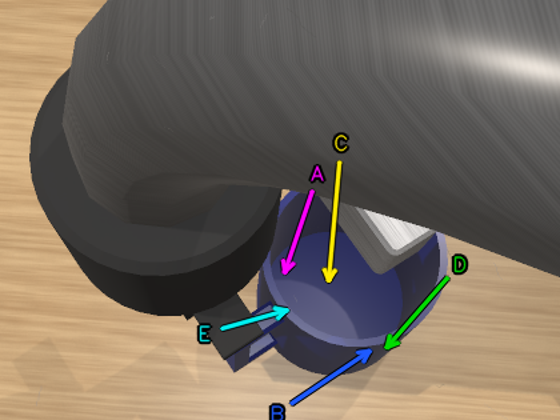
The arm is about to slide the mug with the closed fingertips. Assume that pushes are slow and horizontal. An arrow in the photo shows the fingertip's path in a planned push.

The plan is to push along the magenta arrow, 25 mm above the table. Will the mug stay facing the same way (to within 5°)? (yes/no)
no

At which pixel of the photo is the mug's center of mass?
(331, 289)

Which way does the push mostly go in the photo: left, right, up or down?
down

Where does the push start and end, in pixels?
From (312, 191) to (284, 272)
